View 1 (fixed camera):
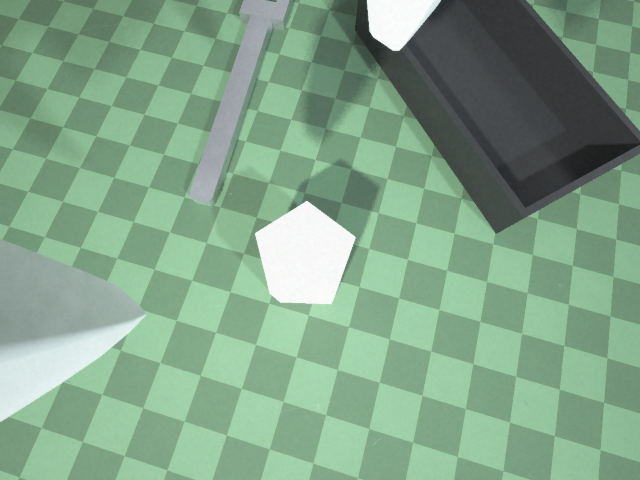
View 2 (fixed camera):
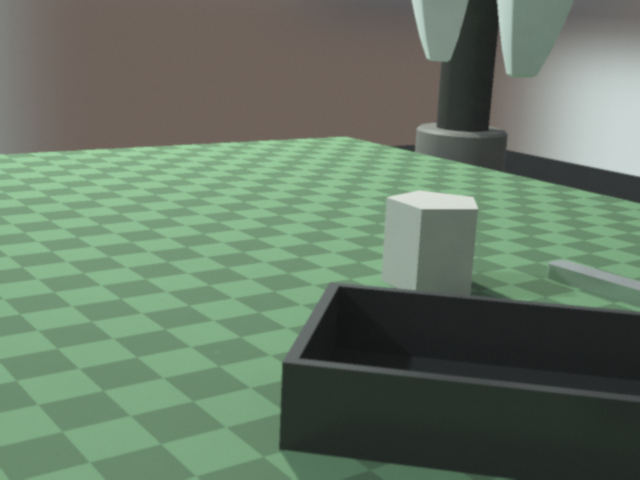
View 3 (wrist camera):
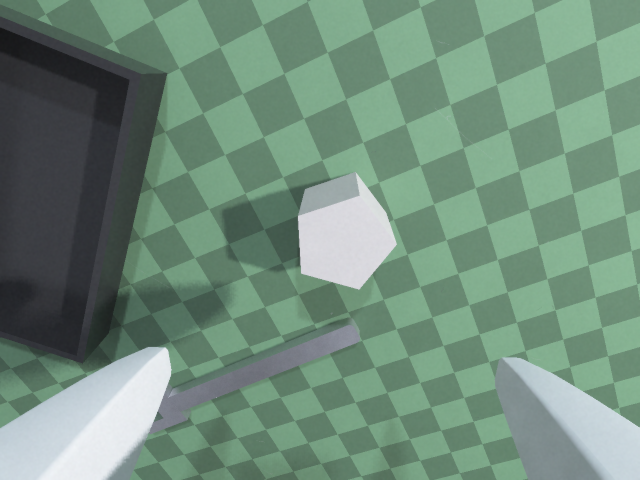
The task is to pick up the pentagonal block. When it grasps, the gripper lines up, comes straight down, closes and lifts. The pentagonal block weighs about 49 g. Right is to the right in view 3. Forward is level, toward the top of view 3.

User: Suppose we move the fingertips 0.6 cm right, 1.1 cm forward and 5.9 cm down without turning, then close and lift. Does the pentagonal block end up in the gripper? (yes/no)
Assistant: no

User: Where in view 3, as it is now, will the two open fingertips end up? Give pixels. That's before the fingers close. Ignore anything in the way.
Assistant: (232, 249) and (465, 253)

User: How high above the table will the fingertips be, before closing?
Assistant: 4.5 cm

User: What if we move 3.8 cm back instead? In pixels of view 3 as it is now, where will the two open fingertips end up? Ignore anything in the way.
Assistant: (185, 448) and (477, 459)

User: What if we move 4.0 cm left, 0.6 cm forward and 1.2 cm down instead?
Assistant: (63, 319) and (362, 327)

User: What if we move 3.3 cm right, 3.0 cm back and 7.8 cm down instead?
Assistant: (299, 308) and (497, 313)

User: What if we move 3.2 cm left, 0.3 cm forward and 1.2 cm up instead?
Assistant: (38, 378) and (394, 389)

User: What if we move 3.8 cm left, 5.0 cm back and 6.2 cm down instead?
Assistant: (156, 357) and (355, 363)

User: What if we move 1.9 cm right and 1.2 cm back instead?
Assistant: (235, 391) and (553, 402)

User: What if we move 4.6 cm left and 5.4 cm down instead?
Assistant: (113, 275) and (342, 280)

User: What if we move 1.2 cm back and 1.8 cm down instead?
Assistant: (193, 355) and (472, 363)
